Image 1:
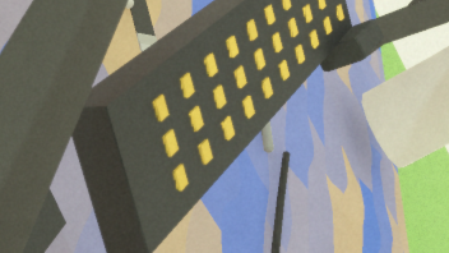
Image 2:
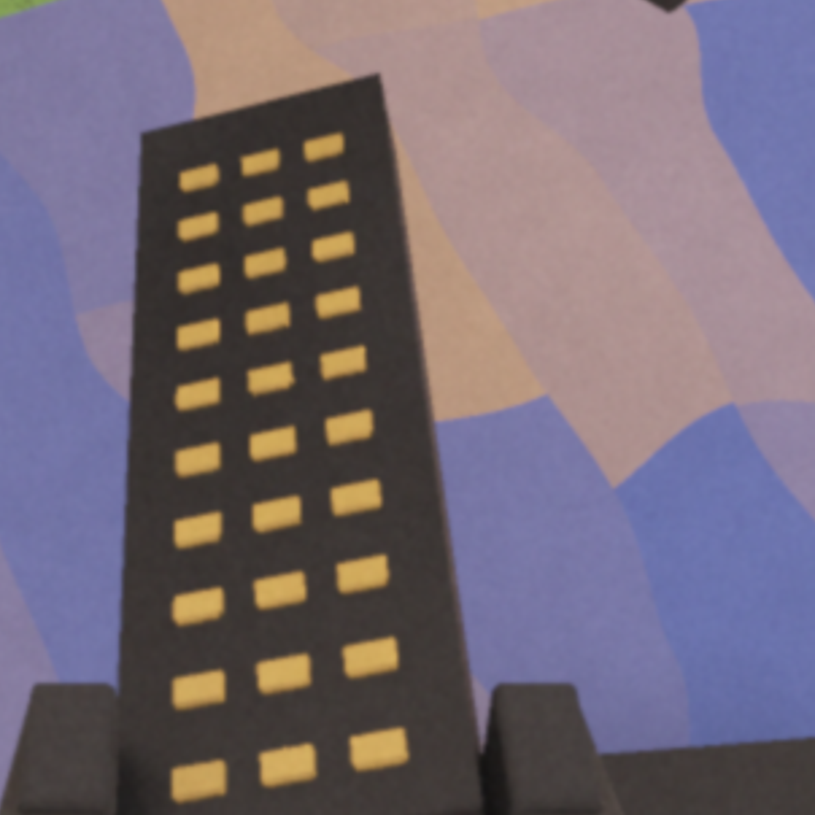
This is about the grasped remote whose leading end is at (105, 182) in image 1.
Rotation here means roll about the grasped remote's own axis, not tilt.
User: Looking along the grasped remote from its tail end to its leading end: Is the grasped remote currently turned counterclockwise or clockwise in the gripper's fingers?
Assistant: Counterclockwise

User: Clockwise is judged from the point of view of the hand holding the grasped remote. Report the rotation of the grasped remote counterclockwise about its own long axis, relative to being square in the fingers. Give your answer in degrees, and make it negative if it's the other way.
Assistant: 15

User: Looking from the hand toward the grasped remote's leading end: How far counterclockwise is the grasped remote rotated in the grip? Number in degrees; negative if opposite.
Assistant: 15
